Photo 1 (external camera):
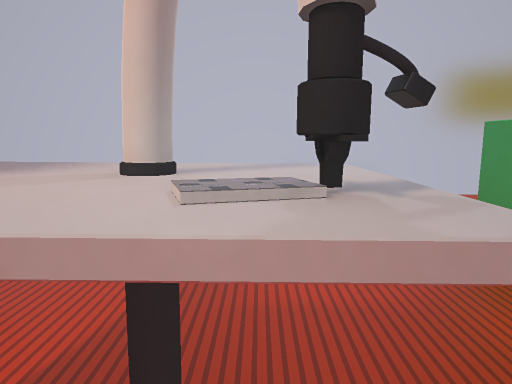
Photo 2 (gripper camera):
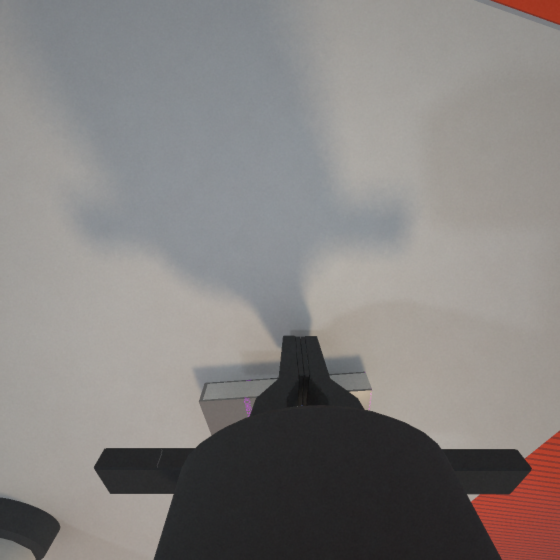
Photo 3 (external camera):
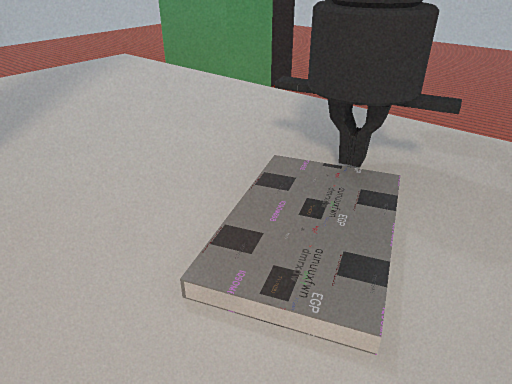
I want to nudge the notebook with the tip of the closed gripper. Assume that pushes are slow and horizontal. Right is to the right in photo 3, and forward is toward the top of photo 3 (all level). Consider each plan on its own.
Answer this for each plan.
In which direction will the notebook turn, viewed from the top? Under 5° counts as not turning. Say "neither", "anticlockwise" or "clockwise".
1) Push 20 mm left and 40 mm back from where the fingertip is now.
neither
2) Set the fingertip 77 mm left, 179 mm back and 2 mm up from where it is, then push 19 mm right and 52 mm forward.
neither
